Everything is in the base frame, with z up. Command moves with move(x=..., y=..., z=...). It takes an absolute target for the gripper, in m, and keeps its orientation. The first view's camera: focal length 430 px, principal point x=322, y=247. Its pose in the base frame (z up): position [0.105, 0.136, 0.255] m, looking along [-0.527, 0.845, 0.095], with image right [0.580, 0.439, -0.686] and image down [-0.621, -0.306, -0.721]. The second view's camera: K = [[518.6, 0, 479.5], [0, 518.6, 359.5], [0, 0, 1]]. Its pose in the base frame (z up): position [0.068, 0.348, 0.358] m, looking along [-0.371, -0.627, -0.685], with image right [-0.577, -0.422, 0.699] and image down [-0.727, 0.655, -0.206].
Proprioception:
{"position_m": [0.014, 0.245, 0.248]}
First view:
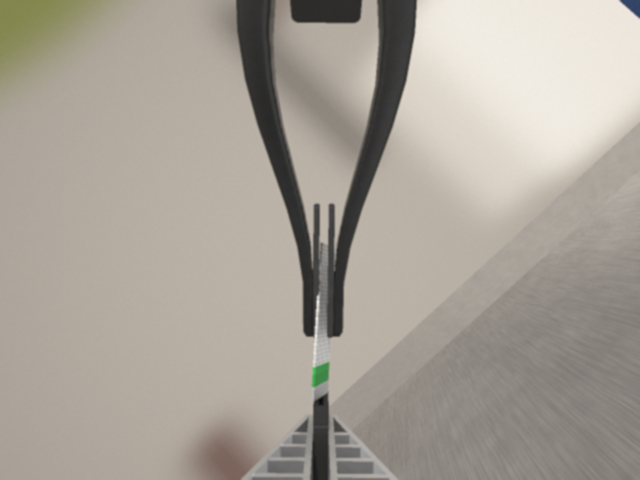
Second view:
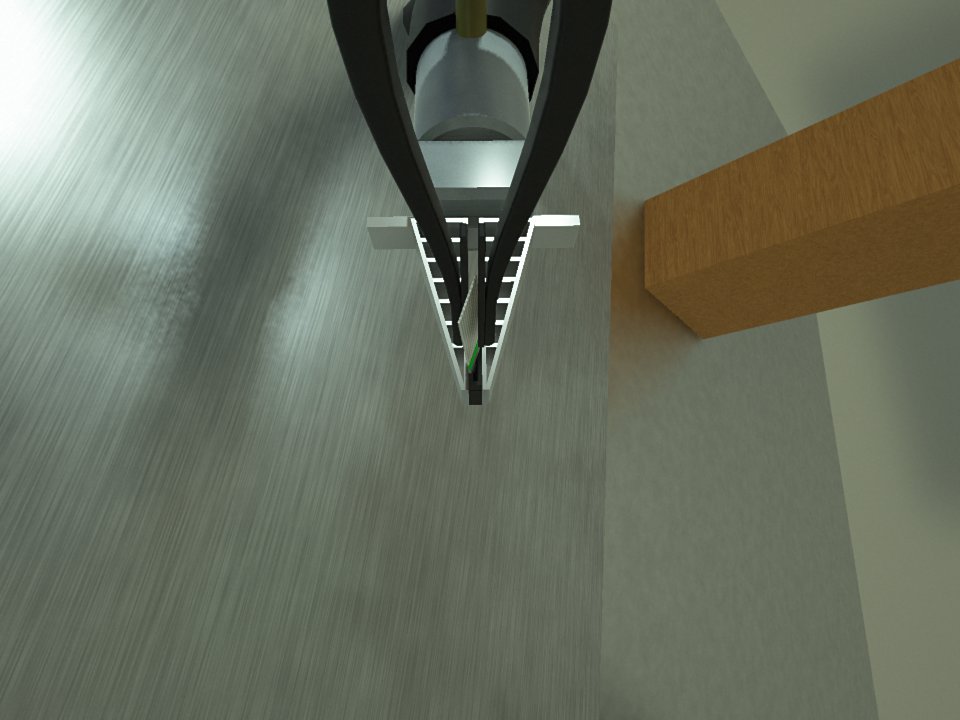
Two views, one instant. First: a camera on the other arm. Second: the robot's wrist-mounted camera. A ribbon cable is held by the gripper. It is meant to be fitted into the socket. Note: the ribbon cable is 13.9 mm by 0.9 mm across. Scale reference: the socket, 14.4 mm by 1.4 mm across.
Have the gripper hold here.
move(x=0.014, y=0.245, z=0.248)
